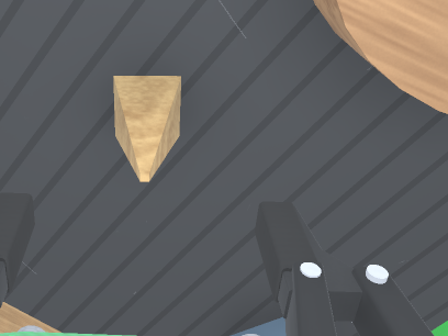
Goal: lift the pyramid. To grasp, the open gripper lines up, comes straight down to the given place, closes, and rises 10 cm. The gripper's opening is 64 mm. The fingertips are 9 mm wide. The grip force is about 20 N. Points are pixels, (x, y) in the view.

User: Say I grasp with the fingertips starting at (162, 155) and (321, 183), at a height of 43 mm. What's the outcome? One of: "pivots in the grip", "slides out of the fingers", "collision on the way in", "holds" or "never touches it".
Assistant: collision on the way in
